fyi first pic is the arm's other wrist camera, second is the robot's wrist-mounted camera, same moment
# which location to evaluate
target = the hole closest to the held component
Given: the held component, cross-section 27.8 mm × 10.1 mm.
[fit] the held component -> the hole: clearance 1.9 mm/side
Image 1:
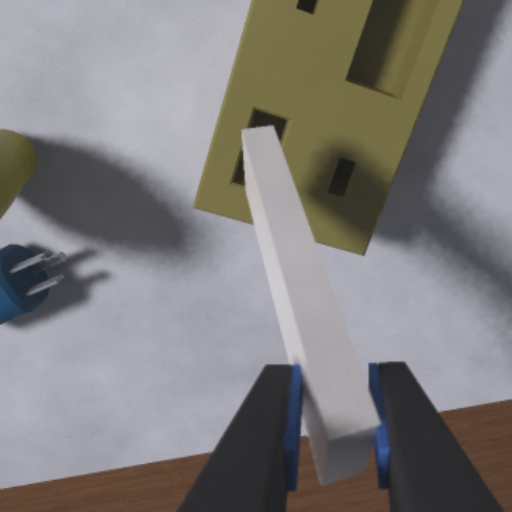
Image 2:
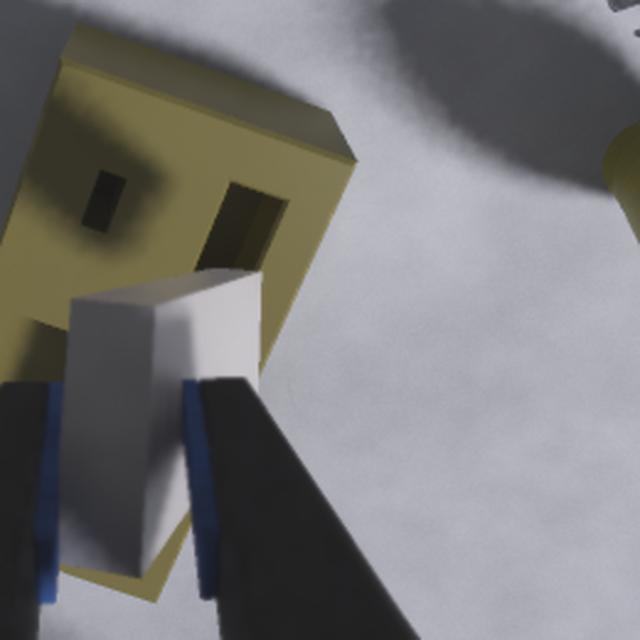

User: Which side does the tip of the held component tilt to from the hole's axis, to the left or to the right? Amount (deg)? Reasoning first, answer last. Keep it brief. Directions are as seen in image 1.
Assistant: Tip at (258, 160)
50 mm back along its center line: (295, 281)
If it were straight, that would be at (245, 215)
The difference has a component of 45.2 px to the right
At about 4.0 px/mm, that's 45.2 / 4.0 = 11.3 mm
Its back end leans asin(11.3 / 50) = 13° that way, so its tip points to the left
Answer: 13 deg left
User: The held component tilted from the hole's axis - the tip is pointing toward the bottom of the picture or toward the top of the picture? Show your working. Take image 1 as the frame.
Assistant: Tip at (258, 160)
50 mm back along its center line: (295, 281)
If it were straight, that would be at (245, 215)
The difference has a component of 78.5 px toward the bottom of the picture
At about 3.62 px/mm, that's 78.5 / 3.62 = 21.7 mm
Its back end leans asin(21.7 / 50) = 26° that way, so its tip points toward the top of the picture
Answer: up
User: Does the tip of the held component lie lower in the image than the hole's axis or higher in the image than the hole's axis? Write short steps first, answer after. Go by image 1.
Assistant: Tip at (258, 160), hole at (260, 152)
Gap along the axis ≈ 30.6 mm
Pushed straight in, it lands at (263, 140)
Its miss has a component of 12.2 px toward the top of the picture
Scale that way ≈ 2.45 px/mm
Offset = 12.2 / 2.45 = 5.0 mm
Answer: higher
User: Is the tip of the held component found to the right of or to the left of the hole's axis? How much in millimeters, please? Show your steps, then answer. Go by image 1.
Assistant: Tip at (258, 160), hole at (260, 152)
Gap along the axis ≈ 30.6 mm
Pushed straight in, it lands at (263, 140)
Its miss has a component of 3.6 px to the right
Scale that way ≈ 2.53 px/mm
Offset = 3.6 / 2.53 = 1.4 mm
Answer: 1.4 mm right
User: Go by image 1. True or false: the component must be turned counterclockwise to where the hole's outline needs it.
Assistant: False
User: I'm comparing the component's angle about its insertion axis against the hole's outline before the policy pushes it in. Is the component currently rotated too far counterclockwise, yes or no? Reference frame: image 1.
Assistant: Yes.
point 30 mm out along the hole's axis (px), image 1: (255, 174)
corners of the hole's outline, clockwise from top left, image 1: (255, 109), (289, 120), (266, 193), (232, 183)
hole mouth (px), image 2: (234, 247)
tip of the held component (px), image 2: (236, 336)
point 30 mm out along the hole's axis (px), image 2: (243, 314)
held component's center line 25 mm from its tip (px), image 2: (215, 351)
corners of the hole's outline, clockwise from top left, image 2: (230, 182), (284, 201), (237, 309), (185, 291)
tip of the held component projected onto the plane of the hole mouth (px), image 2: (228, 265)
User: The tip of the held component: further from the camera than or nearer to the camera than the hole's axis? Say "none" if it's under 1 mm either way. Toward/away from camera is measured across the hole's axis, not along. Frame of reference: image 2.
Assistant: further
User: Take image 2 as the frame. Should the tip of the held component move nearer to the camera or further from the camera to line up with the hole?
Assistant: nearer
